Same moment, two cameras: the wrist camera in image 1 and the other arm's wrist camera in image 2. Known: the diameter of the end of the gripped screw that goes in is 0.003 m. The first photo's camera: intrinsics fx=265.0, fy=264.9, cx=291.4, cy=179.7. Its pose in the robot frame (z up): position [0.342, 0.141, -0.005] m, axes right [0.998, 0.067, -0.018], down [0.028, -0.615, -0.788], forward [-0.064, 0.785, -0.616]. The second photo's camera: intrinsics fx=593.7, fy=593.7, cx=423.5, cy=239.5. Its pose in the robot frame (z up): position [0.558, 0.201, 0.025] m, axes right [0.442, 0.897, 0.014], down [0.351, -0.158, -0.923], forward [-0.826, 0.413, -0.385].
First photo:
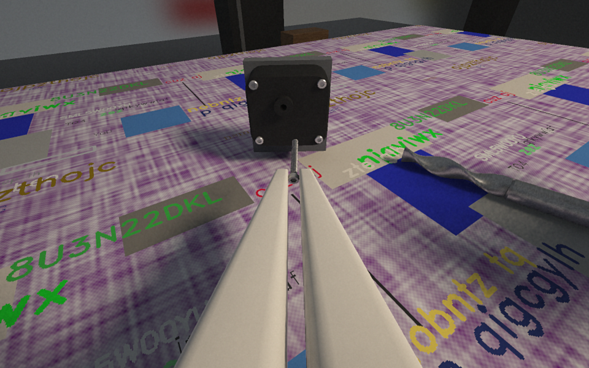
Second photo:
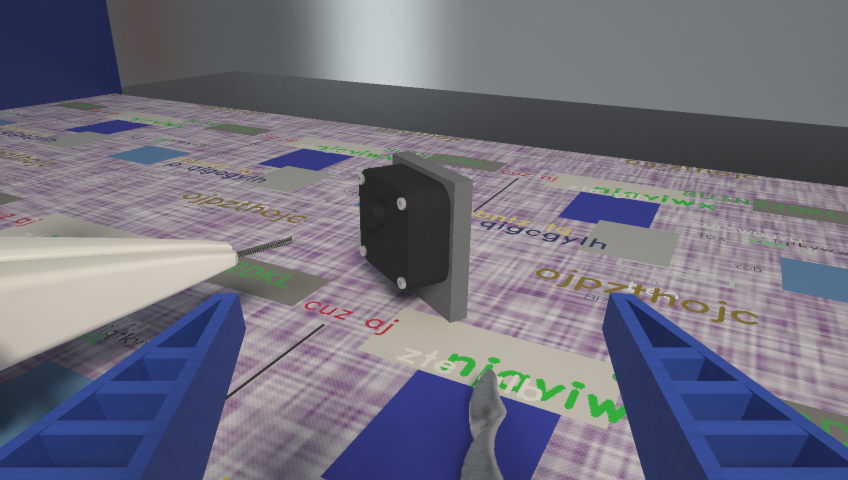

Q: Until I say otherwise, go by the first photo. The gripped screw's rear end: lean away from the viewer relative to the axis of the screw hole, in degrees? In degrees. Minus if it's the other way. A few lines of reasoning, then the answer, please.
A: If it were straight, the gripped screw would be seen about 30° from end-on
It's seen about 36° from end-on
Its rear end leans 36 - 30 = 6° away from the viewer, so its tip points toward the viewer
=> 6
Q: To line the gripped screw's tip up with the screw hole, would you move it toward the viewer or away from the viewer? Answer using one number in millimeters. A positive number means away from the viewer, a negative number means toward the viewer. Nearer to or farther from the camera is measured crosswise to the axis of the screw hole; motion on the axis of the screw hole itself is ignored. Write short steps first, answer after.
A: The first photo: tip at (295, 141), screw hole at (283, 107)
The second photo: tip at (292, 239), screw hole at (370, 216)
Let g be the gap along the axis, d the offset away from the first photo's camera, and s the offset to the right in the first photo
s ≈ 6.4 mm
In the first photo it looks 15.4 mm out along the axis: 0.39 g + 0.92 d - 0.05 s = 15.4
In the second photo it looks 32.6 mm out along the axis: 0.92 g + 0.16 d - 0.36 s = 32.6
Solving: g = 37.8 mm, d = 1.1 mm
=> -1.1
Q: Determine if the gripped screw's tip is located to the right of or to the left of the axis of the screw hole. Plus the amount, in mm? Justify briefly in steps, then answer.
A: Tip at (295, 141), screw hole at (283, 107)
Gap along the axis ≈ 37.9 mm
Pushed straight in, it lands at (294, 109)
Its miss has a component of 10.8 px to the right
Scale that way ≈ 1.69 px/mm
Offset = 10.8 / 1.69 = 6.4 mm
=> right, 6.4 mm
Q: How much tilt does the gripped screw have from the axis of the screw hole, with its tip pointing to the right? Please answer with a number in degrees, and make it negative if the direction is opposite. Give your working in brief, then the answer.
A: Tip at (295, 141)
20 mm back along its center line: (294, 169)
If it were straight, that would be at (295, 165)
The difference has a component of 1.8 px to the left
At about 2.36 px/mm, that's 1.8 / 2.36 = 0.8 mm
Its rear end leans asin(0.8 / 20) = 2° that way, so its tip points to the right
=> 2
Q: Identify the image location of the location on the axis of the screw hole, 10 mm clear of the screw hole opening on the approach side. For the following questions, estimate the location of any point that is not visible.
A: (283, 114)
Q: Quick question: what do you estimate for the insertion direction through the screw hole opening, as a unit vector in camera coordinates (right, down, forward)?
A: [-0.01, -0.62, 0.79]
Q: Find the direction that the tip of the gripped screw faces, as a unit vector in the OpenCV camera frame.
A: [0.03, -0.69, 0.72]
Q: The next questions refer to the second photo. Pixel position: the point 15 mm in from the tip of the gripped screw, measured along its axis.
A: (255, 249)
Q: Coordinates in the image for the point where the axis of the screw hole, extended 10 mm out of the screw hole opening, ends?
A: (349, 220)
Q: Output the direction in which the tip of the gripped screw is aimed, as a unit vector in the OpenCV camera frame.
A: [0.88, -0.26, 0.40]
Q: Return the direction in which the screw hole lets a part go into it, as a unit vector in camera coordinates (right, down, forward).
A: [0.86, -0.18, 0.47]
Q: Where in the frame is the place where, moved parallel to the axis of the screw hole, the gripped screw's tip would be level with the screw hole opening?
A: (376, 223)
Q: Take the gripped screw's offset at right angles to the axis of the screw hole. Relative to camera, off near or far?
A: Near
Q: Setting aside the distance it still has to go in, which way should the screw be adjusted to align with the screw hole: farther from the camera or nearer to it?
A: Farther
